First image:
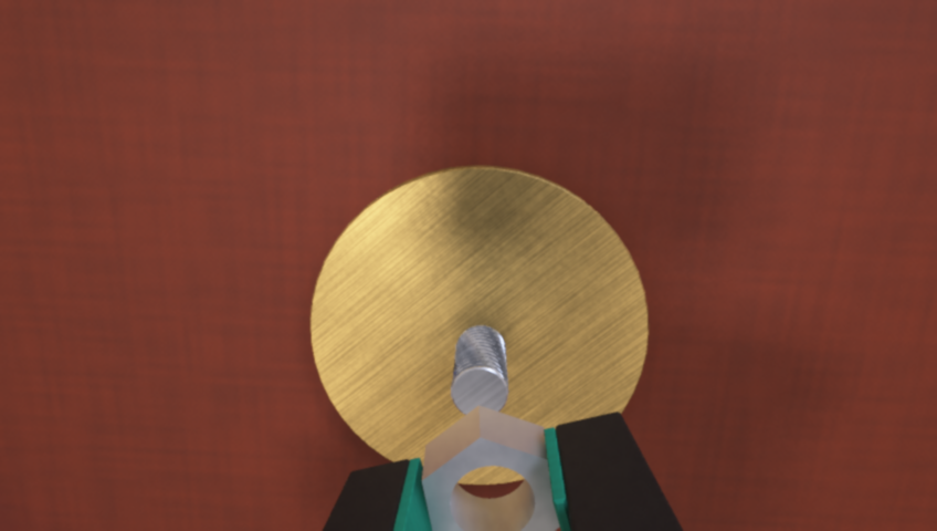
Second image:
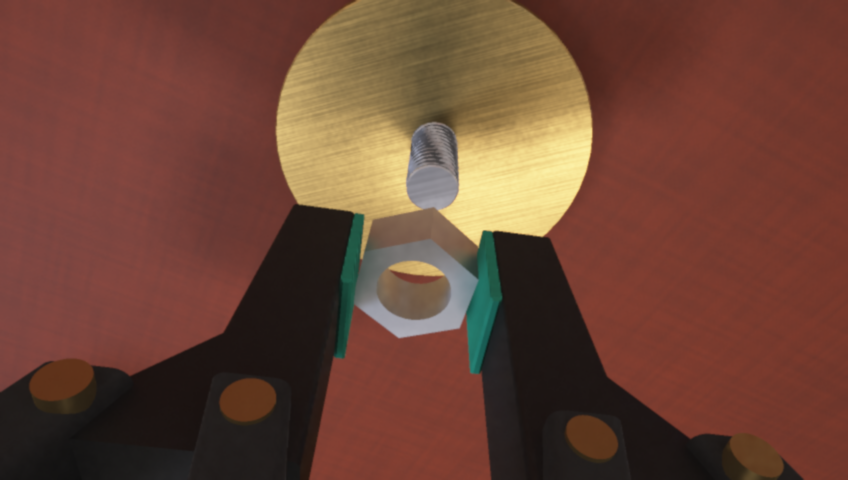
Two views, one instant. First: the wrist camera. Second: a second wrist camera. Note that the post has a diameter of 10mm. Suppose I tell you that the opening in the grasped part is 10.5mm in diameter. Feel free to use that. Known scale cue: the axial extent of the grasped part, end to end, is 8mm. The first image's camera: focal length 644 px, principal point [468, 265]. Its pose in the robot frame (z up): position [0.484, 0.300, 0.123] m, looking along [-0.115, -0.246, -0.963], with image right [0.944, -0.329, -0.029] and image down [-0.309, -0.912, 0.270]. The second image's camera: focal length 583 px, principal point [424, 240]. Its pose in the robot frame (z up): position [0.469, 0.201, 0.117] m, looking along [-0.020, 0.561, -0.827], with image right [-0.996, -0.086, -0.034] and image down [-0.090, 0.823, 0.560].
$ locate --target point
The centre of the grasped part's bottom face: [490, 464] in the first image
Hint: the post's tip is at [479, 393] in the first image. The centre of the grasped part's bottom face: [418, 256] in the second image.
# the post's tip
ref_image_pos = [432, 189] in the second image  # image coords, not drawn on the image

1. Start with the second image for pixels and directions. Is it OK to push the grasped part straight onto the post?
No. Move the grasped part 1.7 mm to the right. Then slide it straight on.
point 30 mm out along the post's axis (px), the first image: [476, 505]
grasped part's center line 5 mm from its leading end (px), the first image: [491, 486]
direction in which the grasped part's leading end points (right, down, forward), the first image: [0.00, -0.26, 0.97]
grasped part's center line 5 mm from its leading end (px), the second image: [415, 276]
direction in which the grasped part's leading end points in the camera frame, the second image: [0.07, -0.55, 0.83]
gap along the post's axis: 21.6 mm
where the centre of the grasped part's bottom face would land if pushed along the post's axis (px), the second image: [423, 187]
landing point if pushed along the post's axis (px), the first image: [489, 392]
